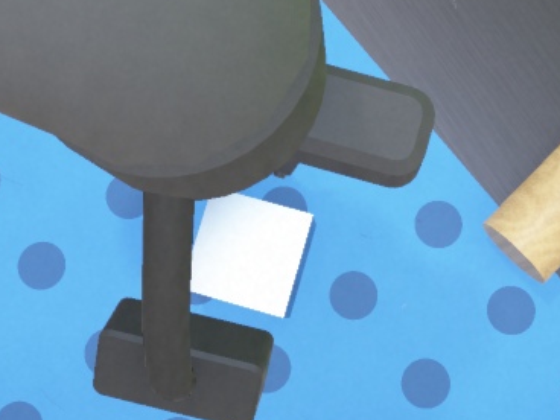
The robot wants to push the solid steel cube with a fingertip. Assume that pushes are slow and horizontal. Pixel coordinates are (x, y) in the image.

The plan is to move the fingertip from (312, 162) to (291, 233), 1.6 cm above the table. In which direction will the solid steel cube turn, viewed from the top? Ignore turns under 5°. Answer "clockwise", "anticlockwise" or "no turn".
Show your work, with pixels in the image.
In the image, it goes mostly down.
The center of mass is at (252, 255).
The push's line passes right of the center of mass.
Pushing down, right of the center of mass, turns it clockwise.
Answer: clockwise
